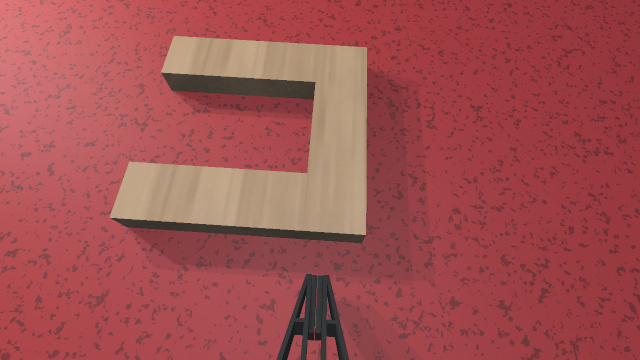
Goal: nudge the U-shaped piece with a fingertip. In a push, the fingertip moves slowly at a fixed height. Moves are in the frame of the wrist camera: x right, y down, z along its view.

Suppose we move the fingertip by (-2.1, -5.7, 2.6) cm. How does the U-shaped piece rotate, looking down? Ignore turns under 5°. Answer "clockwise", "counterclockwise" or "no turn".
no turn

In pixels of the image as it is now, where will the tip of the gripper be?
(274, 145)

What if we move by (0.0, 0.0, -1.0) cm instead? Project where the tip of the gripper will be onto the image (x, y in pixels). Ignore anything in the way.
(317, 286)

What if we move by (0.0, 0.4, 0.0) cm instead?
(317, 288)

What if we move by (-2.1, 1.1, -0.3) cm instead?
(264, 308)

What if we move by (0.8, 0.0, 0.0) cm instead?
(337, 279)

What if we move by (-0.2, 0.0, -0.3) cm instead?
(311, 281)
